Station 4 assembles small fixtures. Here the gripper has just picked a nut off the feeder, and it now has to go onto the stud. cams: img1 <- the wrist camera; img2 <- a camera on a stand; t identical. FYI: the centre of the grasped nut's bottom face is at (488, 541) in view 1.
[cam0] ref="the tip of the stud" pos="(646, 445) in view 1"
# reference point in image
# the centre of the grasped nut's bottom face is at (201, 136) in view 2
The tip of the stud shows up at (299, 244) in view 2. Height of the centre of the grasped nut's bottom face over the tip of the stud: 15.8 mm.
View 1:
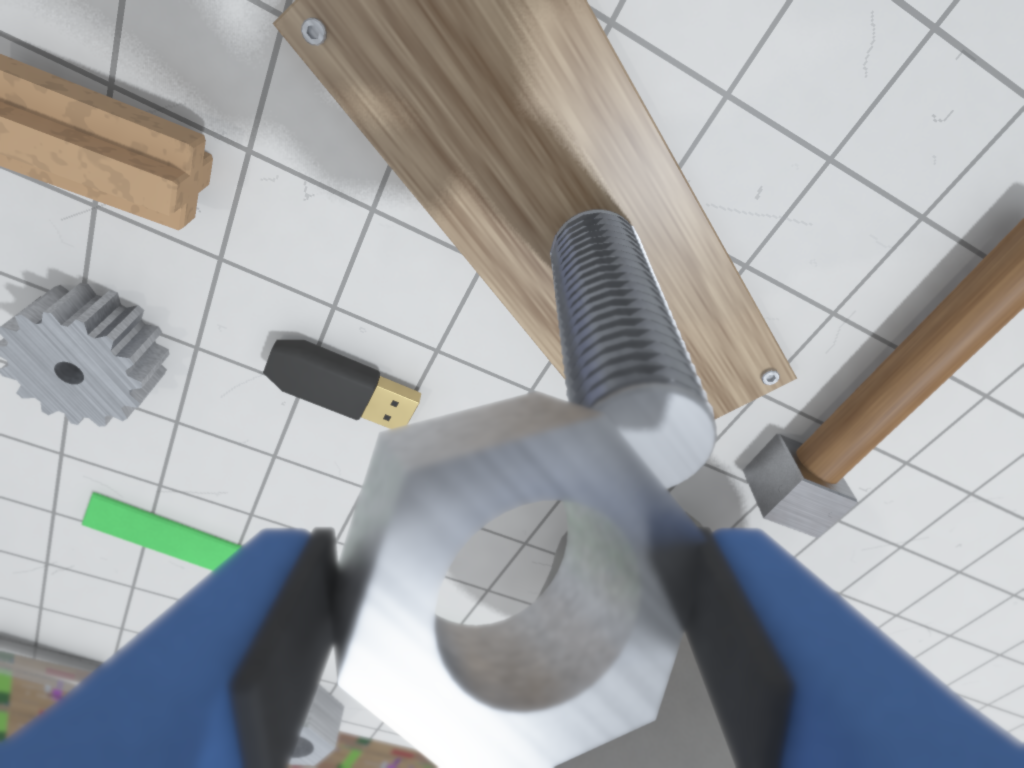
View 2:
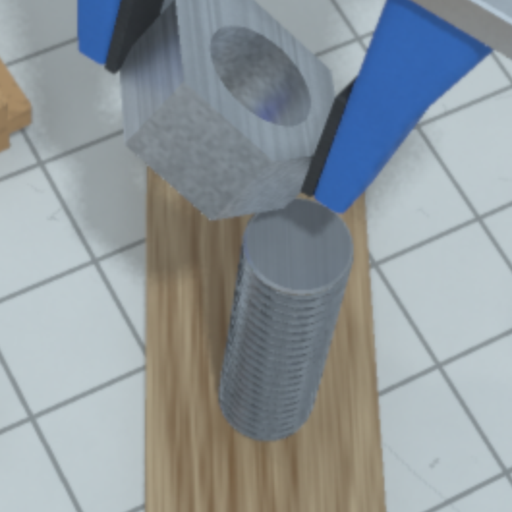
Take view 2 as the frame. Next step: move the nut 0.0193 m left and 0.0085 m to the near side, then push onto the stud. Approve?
No. That move goes the wrong way. Tilt the nut's tail end 30° left and 17° to the near side, pivoting on its leading end. Shift the nut 0.0193 m right and 0.0085 m to the near side. Then guide it straight on.
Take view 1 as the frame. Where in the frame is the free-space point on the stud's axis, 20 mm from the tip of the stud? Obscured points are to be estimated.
(678, 564)
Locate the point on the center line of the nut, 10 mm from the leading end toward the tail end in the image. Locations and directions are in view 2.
(236, 101)
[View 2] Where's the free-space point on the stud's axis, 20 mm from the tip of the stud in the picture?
(312, 184)
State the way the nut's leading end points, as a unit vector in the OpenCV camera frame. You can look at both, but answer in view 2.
[-0.61, 0.55, 0.57]
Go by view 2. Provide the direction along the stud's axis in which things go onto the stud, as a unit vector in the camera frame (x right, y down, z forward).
[-0.12, 0.49, 0.86]
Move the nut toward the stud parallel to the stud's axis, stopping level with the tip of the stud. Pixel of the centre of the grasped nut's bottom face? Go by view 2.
(196, 185)
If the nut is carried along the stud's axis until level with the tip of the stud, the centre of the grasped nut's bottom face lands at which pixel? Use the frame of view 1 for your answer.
(491, 451)
